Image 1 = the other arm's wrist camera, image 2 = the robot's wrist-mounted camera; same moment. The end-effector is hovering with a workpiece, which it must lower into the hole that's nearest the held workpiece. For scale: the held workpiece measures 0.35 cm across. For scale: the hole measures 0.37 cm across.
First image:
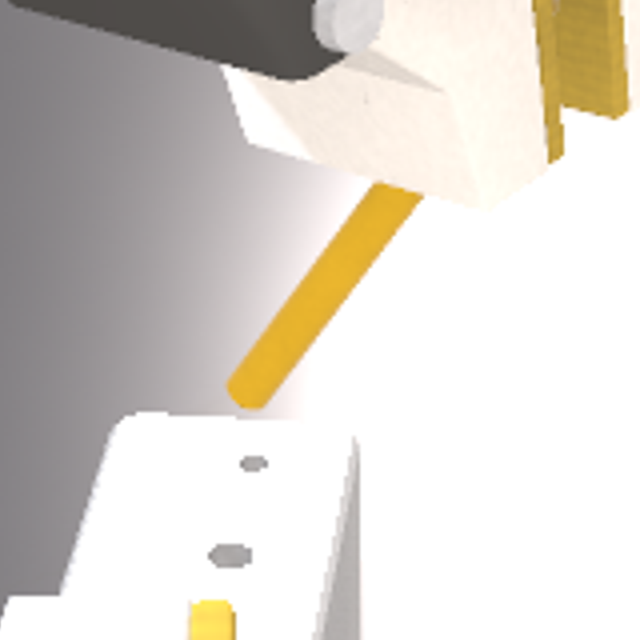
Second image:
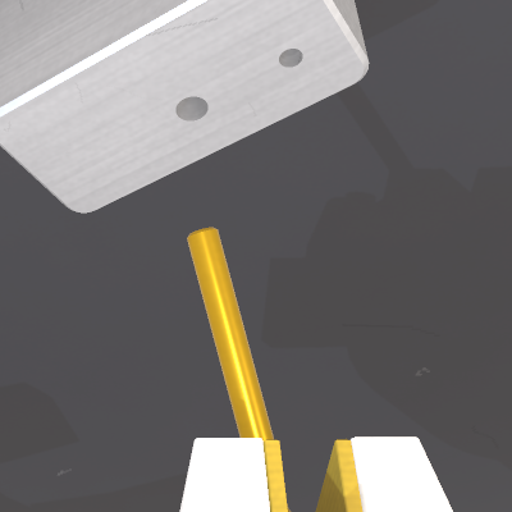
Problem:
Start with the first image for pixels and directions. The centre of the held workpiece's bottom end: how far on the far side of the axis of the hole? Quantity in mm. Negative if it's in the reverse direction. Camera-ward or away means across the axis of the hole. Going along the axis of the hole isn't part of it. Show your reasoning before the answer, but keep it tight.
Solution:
The first image: leading end at x=244, y=395, hole at x=230, y=556
The second image: leading end at x=201, y=231, hole at x=191, y=108
Let g be the gap along the axis, d the offset away from the first image's camera, and s the offset to the right in the first image
s ≈ 1.5 mm
In the first image it looks 11.9 mm out along the axis: 0.79 g + 0.61 d = 11.9
In the second image it looks 12.9 mm out along the axis: 0.7 g - 0.42 d + 0.59 s = 12.9
Solving: g = 16.2 mm, d = -1.5 mm
Answer: -1.5
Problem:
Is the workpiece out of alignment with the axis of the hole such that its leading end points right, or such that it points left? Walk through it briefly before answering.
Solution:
Leading end at x=244, y=395
20 mm back along its center line: x=378, y=216
If it were straight, that would be at x=235, y=161
The difference has a component of 140.4 px right
At about 14.2 px/mm, that's 140.4 / 14.2 = 9.9 mm
Its rear end leans asin(9.9 / 20) = 30° that way, so its leading end points left
Answer: Left
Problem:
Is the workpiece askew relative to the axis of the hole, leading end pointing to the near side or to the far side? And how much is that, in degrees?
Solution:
Far side, 11°
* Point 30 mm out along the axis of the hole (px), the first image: x=216, y=226
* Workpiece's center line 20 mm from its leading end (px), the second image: x=249, y=409
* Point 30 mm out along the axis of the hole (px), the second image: x=215, y=322
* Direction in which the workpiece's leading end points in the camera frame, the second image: [-0.25, -0.97, 0.03]
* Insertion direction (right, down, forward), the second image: [-0.04, -0.85, 0.52]
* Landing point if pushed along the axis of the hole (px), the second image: x=189, y=123
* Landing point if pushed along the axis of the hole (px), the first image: x=251, y=567
